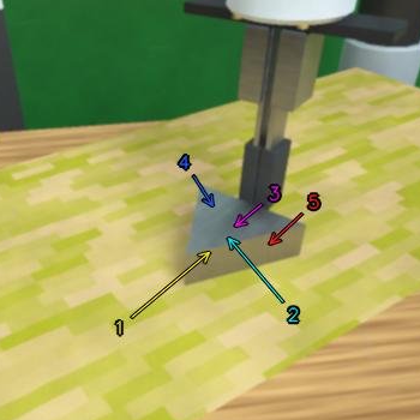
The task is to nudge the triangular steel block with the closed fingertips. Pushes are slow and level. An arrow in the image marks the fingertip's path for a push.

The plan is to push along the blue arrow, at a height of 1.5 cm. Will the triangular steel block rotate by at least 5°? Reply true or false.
true
